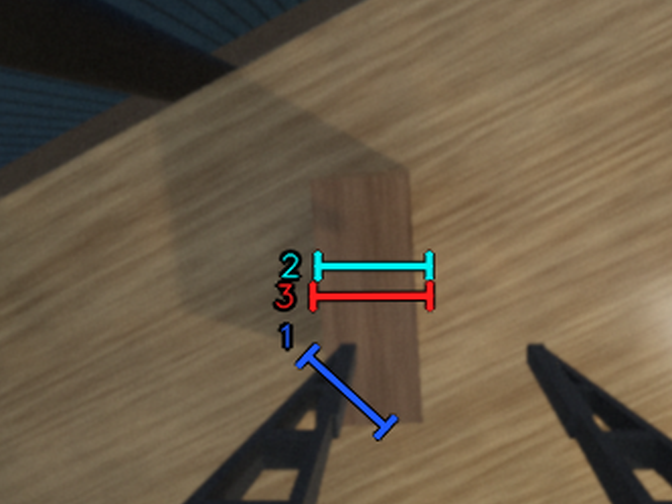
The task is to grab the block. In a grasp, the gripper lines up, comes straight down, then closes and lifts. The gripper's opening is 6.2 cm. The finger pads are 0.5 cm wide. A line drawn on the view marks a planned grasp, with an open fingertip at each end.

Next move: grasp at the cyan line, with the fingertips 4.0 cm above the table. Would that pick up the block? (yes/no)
yes
